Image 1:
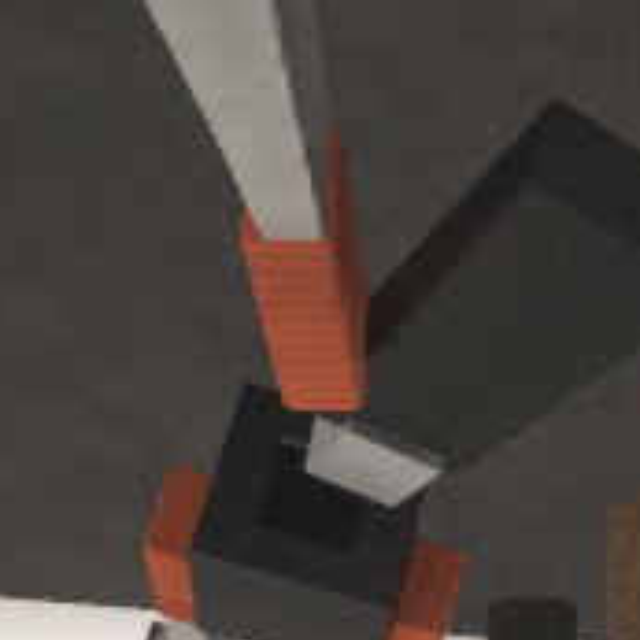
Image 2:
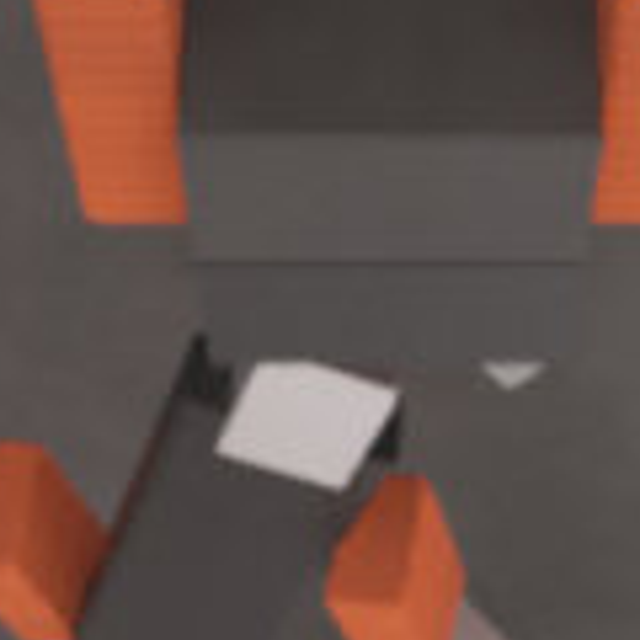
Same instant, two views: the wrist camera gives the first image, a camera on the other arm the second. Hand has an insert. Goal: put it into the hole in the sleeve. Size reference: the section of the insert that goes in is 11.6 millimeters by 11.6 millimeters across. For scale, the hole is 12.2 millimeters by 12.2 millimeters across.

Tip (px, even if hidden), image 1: (356, 446)
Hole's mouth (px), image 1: (317, 494)
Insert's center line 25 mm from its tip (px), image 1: (451, 365)
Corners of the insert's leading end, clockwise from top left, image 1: (322, 386), (405, 423), (389, 505), (305, 471)
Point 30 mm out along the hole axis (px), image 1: (326, 349)
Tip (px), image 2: (338, 319)
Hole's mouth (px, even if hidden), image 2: (390, 219)
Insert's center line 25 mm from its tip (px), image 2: (249, 486)
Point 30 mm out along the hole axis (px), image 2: (390, 437)
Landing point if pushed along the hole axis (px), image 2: (334, 215)
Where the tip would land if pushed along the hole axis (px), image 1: (349, 501)
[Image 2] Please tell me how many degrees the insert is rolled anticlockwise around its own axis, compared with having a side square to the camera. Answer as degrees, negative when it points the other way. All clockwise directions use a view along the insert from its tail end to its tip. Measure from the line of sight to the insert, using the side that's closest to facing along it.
-17
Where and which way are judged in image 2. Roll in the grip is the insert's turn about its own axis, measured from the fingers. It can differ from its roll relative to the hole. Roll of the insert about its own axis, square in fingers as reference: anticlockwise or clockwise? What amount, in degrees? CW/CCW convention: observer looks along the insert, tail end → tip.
11° clockwise
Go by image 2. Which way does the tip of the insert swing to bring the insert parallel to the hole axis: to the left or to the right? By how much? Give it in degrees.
21° left
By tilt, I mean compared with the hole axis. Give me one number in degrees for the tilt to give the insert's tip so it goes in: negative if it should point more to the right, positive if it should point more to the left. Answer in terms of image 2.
+21°
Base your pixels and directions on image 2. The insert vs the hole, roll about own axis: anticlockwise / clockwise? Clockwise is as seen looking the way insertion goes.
Anticlockwise
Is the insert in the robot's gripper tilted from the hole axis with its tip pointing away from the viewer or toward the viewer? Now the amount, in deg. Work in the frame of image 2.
4° away
